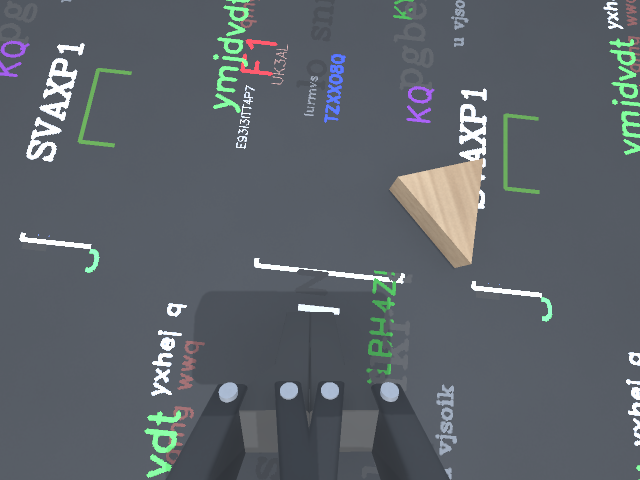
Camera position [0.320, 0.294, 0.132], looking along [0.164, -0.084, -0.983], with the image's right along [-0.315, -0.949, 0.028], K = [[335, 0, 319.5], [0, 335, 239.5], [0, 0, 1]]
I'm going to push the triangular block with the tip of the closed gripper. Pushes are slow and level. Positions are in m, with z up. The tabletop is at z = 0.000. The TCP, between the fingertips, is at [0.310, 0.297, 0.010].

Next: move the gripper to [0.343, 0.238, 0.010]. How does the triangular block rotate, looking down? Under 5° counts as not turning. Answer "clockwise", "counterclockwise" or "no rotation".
clockwise
